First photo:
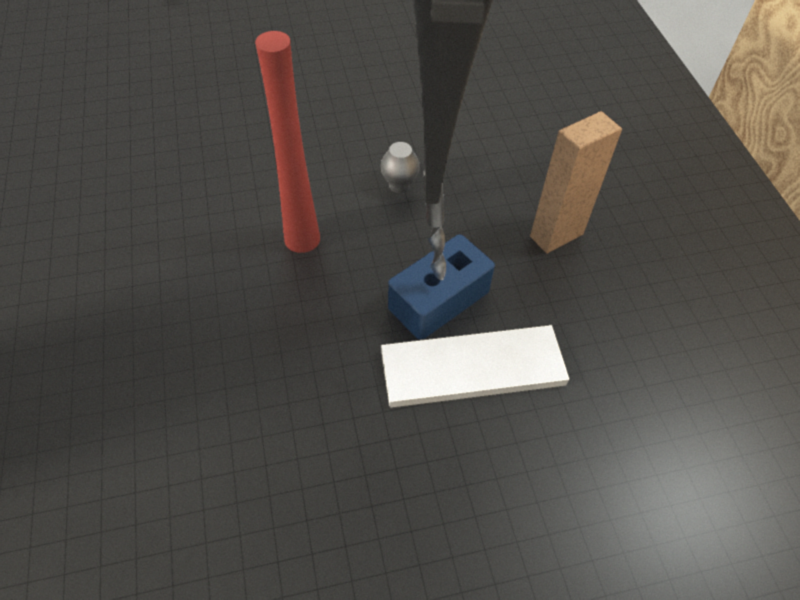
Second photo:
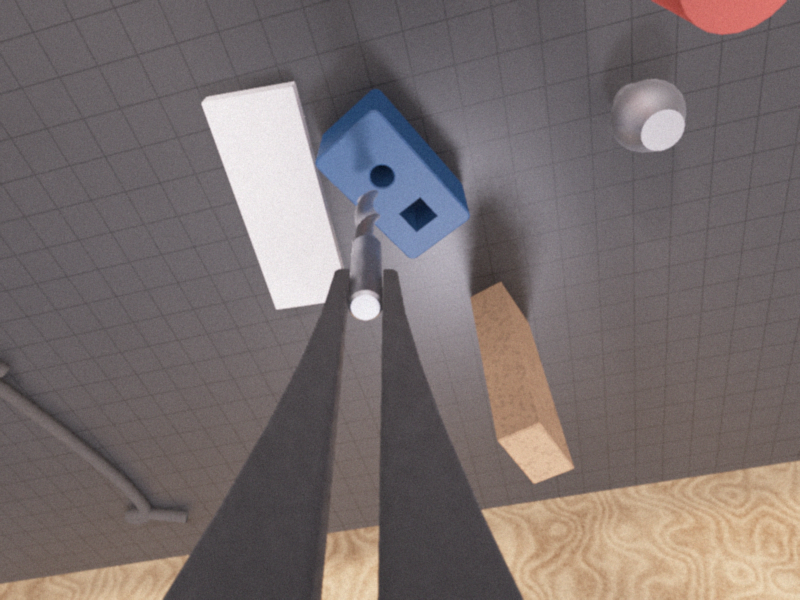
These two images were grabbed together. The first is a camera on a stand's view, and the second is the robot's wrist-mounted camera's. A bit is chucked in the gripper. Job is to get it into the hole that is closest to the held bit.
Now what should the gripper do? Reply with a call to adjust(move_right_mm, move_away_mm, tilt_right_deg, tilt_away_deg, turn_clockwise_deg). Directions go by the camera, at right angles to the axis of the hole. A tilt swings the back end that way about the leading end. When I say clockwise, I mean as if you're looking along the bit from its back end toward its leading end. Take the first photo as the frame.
adjust(-3.2, 4.4, 6, -1, 0)
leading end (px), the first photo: (438, 274)
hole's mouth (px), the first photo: (432, 279)
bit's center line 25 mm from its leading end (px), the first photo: (436, 243)
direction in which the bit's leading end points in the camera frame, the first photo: [0.08, 0.59, 0.80]
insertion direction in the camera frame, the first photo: [-0.02, 0.57, 0.82]
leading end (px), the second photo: (368, 197)
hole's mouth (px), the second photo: (382, 176)
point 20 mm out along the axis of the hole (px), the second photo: (381, 202)
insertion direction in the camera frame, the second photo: [-0.01, -0.59, 0.81]
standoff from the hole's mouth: 0.0105 m
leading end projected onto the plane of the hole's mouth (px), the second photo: (368, 184)
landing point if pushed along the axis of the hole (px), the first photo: (437, 286)

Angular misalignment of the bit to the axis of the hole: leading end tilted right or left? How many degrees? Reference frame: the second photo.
1° left
